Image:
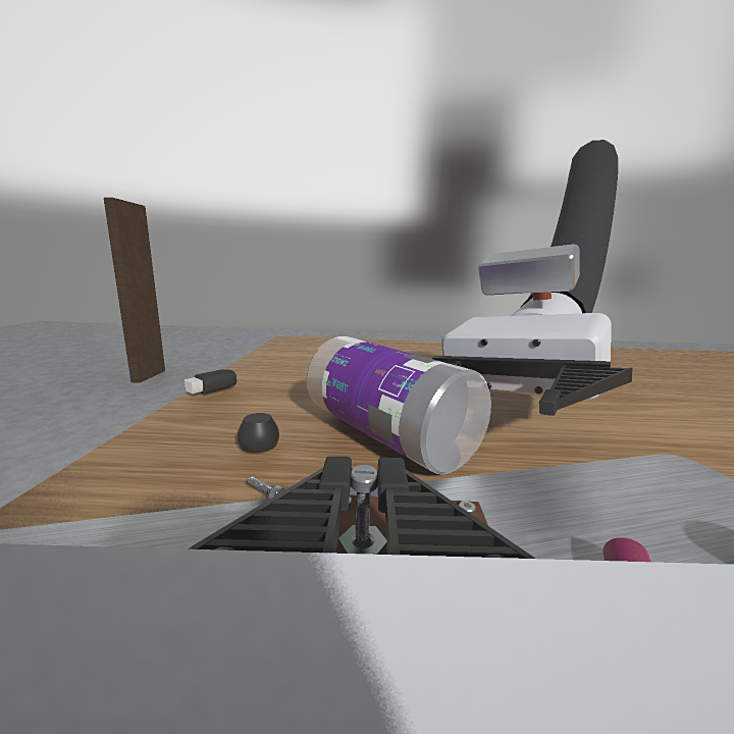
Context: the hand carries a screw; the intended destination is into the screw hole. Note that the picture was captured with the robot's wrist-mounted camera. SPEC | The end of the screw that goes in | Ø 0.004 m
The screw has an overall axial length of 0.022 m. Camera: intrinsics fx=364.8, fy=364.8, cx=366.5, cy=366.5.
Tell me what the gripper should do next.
Tilt the screw's upper end 5° to the far side, pivoting on its lower end. Then slide it straight in.
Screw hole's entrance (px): [363, 539]
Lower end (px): [361, 536]
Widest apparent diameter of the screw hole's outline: 18 px
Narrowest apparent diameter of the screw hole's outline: 13 px
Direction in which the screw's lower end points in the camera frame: [-0.04, 0.94, 0.35]
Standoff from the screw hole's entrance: 1.2 mm
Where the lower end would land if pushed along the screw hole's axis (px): [361, 539]
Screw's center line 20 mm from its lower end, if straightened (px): [363, 474]
